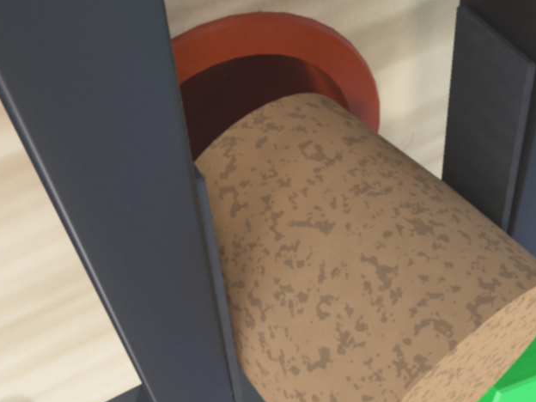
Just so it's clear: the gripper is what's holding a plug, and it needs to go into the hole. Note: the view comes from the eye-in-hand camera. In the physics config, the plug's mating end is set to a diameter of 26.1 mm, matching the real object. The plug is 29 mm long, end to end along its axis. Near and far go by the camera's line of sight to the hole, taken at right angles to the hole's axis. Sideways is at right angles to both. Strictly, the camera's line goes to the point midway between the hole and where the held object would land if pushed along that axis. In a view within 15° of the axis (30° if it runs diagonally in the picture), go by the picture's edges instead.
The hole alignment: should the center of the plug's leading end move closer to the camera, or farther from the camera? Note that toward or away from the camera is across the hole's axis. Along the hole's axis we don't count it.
Farther

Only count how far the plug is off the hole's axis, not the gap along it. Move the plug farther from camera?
Yes

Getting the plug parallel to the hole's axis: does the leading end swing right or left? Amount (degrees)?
Right, 7.6°

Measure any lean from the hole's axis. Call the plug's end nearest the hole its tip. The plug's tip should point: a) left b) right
b

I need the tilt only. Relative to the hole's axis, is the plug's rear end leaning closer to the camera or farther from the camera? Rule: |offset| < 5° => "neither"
Farther

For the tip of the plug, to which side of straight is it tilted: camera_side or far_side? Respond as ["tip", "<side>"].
["tip", "camera_side"]
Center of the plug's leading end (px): [257, 186]
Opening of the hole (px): [242, 166]
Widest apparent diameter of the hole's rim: 251 px
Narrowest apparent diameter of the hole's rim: 183 px
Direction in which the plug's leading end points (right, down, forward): [-0.65, -0.67, 0.35]
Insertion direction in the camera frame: [-0.49, -0.64, 0.60]
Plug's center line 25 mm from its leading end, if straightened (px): [380, 361]
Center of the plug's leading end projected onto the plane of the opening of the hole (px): [238, 159]
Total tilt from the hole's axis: 17.5°
